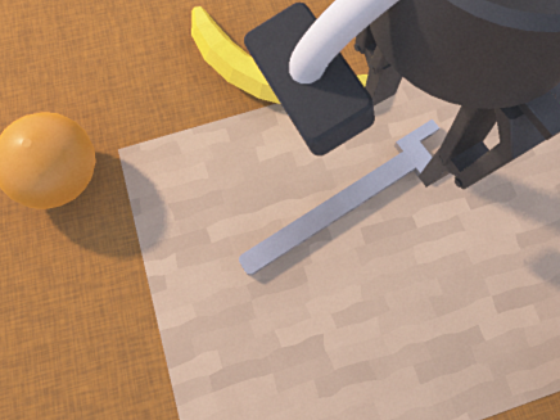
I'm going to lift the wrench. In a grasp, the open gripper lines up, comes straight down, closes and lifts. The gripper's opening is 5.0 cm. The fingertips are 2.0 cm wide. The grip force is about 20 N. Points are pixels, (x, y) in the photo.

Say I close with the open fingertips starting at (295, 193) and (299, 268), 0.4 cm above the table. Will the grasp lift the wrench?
Yes.
